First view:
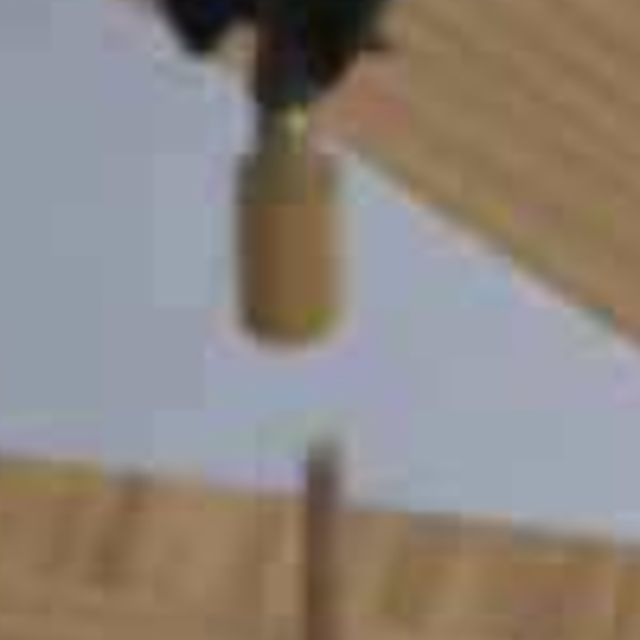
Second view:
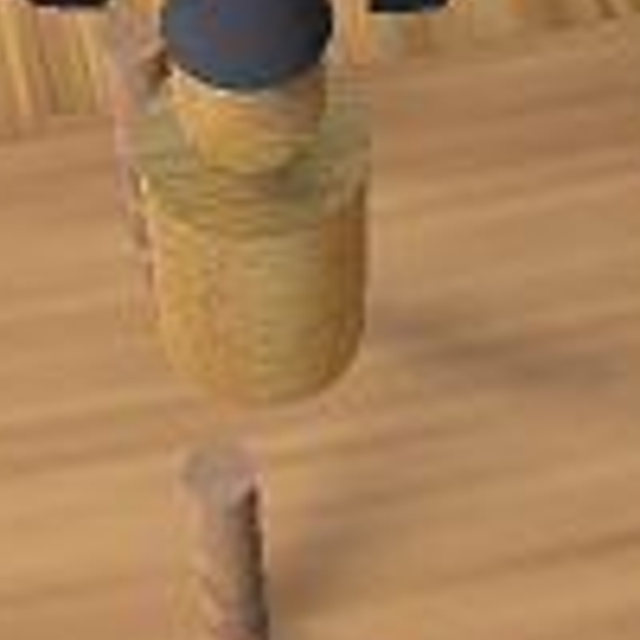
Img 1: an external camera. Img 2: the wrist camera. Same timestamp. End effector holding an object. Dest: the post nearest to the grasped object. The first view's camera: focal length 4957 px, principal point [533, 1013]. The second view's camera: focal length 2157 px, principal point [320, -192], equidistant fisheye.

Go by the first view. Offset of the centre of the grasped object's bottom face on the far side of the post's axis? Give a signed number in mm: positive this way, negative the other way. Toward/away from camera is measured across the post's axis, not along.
0
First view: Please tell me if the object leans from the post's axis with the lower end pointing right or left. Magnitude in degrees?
0.0°
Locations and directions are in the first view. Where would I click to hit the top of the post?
[323, 451]
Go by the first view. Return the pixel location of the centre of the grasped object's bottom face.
[289, 316]
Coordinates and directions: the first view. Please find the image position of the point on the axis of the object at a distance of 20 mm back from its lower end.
[287, 191]
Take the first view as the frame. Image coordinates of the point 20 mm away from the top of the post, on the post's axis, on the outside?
[322, 331]
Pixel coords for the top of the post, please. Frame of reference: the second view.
[219, 472]
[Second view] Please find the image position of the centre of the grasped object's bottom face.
[263, 319]
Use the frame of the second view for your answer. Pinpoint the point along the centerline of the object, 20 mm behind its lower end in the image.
[254, 165]
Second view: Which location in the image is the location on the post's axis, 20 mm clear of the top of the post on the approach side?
[206, 356]
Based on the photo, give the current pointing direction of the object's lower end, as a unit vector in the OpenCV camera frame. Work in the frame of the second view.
[0.01, 0.66, 0.75]
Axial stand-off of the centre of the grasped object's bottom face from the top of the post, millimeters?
22 mm
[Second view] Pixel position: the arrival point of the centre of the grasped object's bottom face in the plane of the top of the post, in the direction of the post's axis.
[271, 453]
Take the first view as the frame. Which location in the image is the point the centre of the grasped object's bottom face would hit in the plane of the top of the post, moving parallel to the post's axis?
[291, 450]
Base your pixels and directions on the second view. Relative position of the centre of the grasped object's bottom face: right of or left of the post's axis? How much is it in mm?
right, 4 mm
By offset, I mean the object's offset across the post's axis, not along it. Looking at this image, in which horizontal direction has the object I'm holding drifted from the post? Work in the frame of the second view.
To the right.
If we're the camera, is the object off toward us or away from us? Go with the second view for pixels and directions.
away from us
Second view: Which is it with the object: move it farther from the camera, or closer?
Move it closer to the camera, 1 mm.
